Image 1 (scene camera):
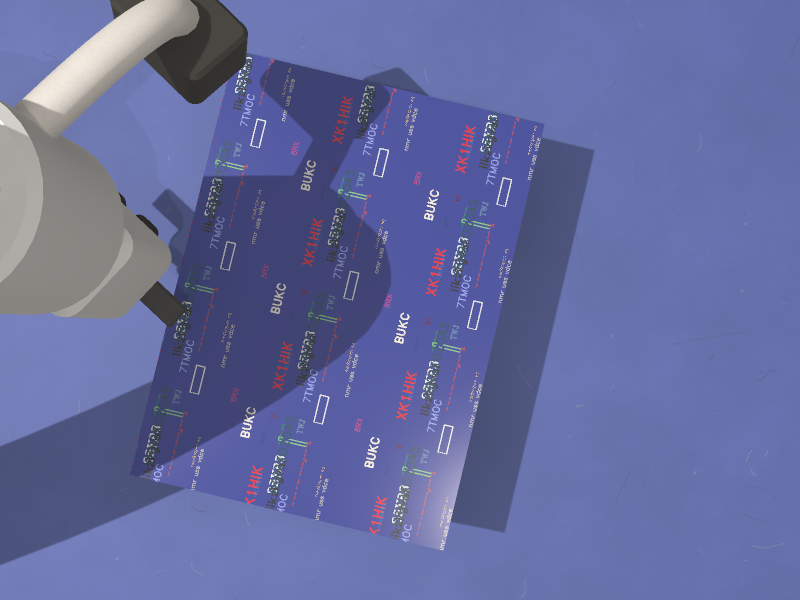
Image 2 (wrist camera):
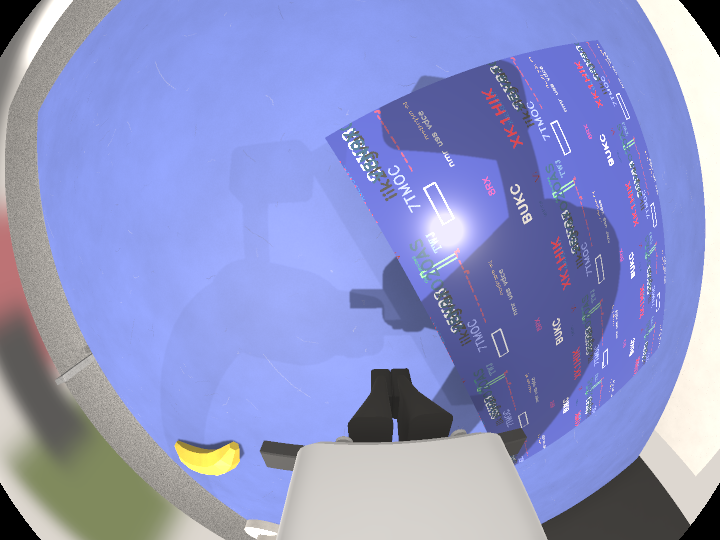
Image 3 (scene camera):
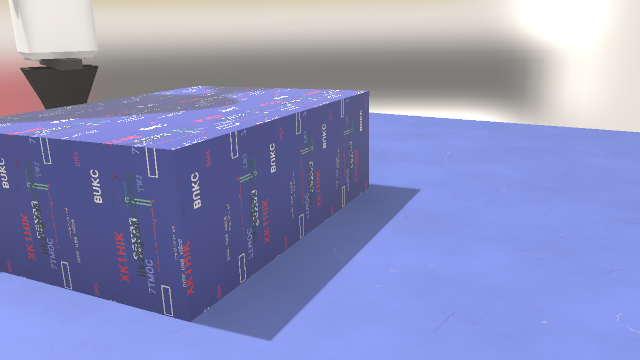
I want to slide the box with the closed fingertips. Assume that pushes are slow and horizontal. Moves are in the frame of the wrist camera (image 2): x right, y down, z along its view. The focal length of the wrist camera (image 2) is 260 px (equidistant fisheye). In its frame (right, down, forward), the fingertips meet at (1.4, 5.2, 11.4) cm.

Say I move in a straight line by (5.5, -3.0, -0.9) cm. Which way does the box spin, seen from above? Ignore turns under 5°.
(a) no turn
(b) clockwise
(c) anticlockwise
a

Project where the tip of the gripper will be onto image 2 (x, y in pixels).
(509, 317)

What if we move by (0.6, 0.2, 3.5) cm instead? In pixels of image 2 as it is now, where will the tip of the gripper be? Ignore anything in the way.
(393, 360)

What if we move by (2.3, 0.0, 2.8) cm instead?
(422, 358)
